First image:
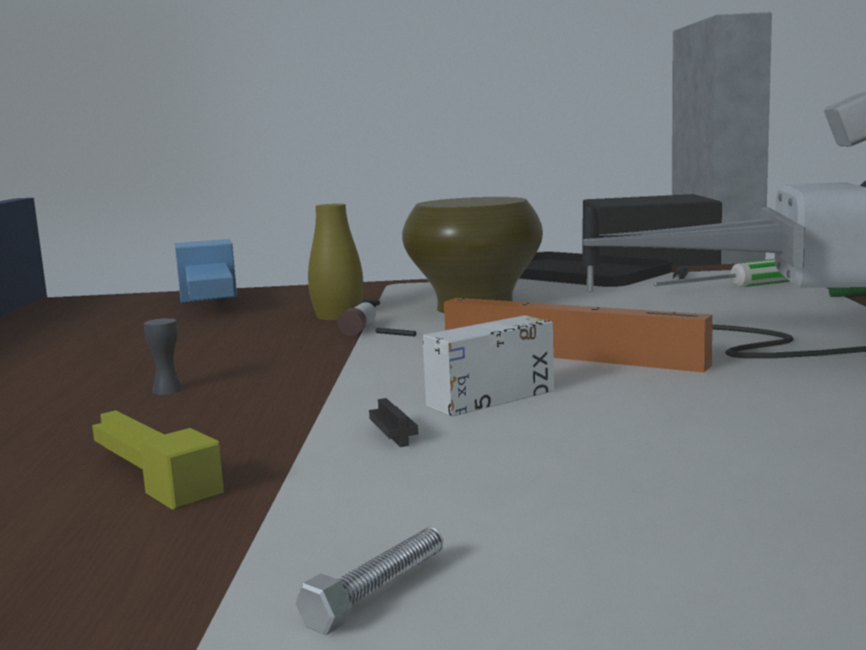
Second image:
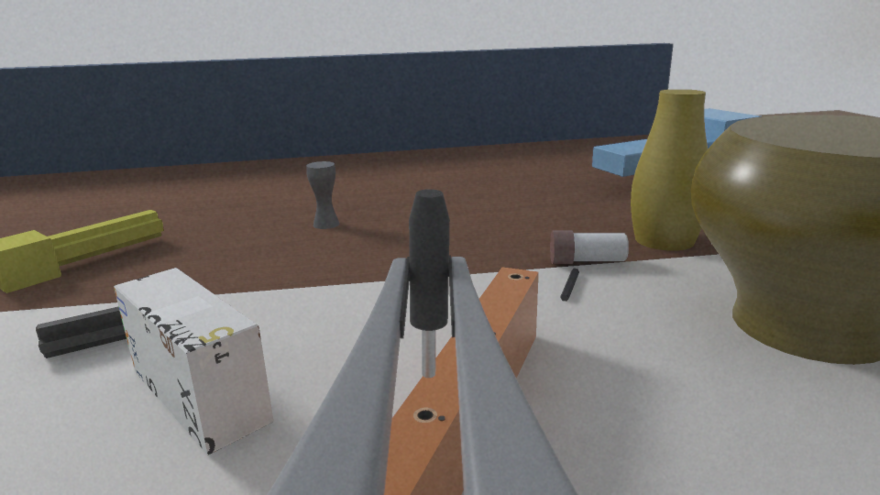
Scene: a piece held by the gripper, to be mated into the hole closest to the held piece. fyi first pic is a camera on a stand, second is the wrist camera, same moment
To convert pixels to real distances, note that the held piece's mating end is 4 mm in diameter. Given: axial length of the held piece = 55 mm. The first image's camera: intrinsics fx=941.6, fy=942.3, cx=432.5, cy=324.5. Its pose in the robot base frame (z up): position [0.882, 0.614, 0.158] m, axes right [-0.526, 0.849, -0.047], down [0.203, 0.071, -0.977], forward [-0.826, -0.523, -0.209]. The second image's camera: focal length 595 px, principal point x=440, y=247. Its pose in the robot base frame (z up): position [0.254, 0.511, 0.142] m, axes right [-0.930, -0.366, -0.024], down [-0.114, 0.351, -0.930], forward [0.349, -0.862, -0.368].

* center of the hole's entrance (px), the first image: x=594, y=309
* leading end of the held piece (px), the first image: x=590, y=291
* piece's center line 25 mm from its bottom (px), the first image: x=590, y=253
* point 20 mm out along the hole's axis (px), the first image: x=594, y=279
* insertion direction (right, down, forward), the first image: [0.05, 0.98, 0.21]
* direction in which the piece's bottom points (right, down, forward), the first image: [0.02, 0.98, 0.18]
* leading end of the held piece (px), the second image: x=428, y=375
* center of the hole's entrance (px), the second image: x=425, y=415
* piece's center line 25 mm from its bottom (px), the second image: x=429, y=298
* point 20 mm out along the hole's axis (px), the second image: x=422, y=355
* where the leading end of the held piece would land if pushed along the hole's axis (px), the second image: x=429, y=408
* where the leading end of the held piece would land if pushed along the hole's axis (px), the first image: x=590, y=309
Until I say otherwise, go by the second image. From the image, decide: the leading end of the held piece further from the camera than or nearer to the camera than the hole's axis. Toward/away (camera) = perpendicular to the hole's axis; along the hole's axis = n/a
further
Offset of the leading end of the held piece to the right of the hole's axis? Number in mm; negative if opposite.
1.4
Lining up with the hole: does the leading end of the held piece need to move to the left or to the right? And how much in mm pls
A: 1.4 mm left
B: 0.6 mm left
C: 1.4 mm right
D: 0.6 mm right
A
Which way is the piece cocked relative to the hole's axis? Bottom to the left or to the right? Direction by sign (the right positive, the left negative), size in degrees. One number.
-2
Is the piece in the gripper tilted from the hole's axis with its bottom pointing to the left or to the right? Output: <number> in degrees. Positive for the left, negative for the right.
2
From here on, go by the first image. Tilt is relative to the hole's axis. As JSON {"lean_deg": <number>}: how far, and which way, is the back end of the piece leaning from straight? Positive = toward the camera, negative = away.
{"lean_deg": -2}
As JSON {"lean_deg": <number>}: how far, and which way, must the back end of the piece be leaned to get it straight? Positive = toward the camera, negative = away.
{"lean_deg": 2}
